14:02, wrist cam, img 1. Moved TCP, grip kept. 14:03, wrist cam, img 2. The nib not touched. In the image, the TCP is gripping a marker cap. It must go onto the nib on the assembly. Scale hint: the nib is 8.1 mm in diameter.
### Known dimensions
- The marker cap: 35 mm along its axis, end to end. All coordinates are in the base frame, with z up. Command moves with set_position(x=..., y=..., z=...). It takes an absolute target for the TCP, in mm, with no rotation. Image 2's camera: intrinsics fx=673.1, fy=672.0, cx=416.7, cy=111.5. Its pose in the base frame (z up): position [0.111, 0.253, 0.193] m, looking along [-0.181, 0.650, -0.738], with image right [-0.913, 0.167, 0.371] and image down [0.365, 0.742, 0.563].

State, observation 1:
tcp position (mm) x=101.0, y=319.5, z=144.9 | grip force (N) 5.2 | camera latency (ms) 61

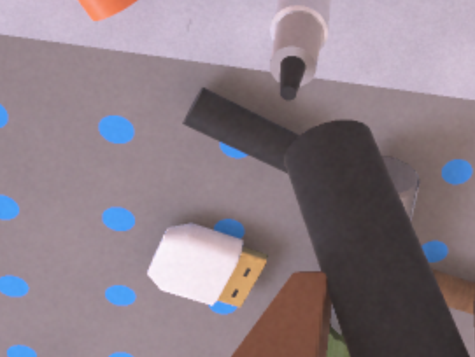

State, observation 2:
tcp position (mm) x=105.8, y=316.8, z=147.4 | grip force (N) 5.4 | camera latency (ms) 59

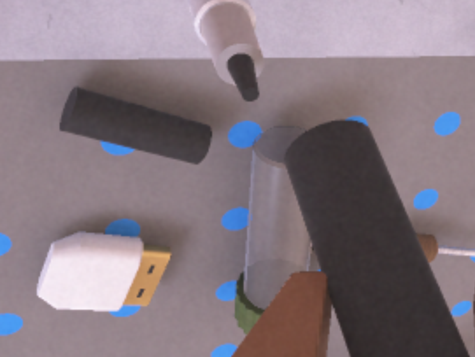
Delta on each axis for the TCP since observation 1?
x=4.8, y=-2.7, z=2.5

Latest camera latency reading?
59 ms

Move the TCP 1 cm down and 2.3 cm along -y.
set_position(x=105.8, y=293.8, z=137.4)
